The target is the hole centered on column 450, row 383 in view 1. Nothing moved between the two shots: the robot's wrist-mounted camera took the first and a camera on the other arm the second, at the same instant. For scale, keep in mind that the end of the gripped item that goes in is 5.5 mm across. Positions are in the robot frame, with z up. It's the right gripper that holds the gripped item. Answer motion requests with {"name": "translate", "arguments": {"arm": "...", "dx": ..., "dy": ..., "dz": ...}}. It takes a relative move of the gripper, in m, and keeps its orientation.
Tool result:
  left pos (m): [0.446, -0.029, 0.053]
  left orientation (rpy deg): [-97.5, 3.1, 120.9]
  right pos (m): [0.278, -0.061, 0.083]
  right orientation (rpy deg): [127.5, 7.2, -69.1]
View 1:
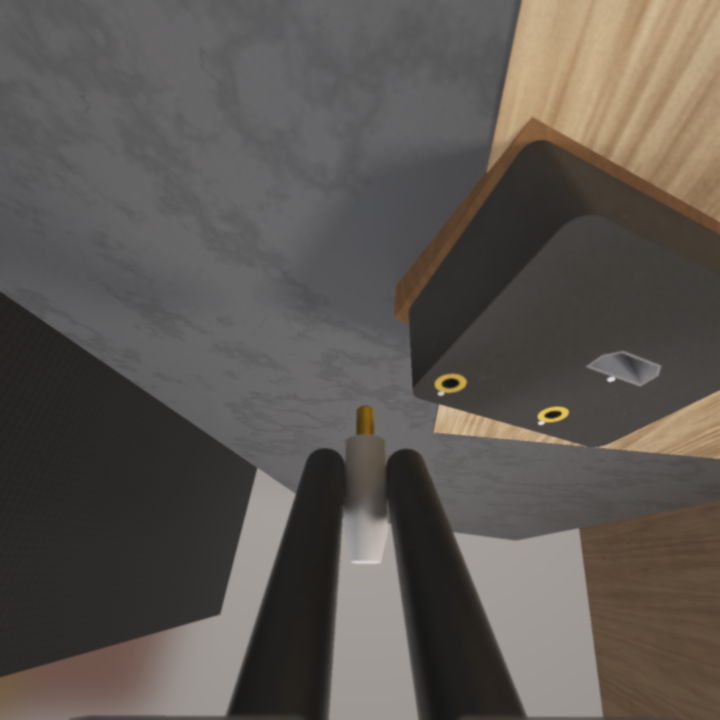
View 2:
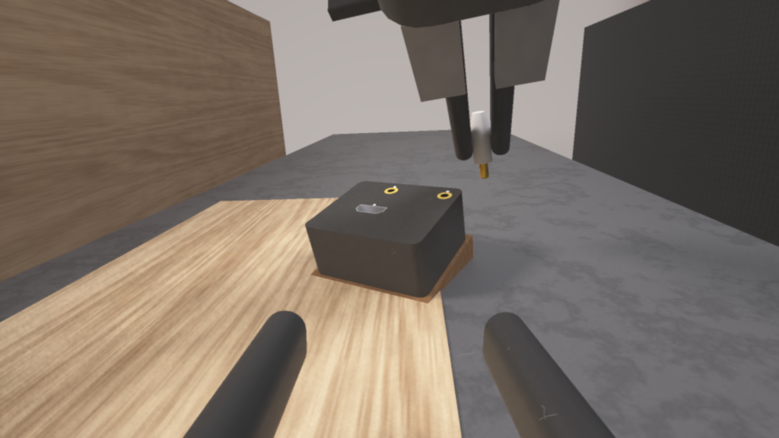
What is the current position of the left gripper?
[0.446, -0.029, 0.053]

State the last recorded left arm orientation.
[-97.5, 3.1, 120.9]

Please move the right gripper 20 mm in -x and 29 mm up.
{"name": "translate", "arguments": {"arm": "right", "dx": -0.020, "dy": 0.000, "dz": 0.029}}
